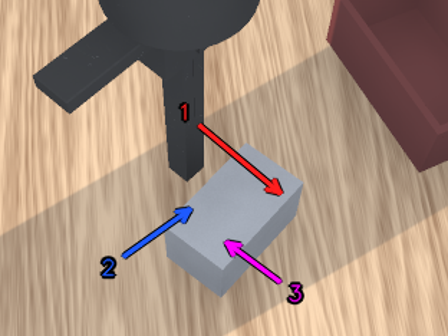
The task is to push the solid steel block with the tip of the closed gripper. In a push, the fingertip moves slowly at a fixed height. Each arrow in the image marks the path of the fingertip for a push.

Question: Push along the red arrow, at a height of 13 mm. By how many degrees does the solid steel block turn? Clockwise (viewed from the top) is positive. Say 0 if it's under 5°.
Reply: 37
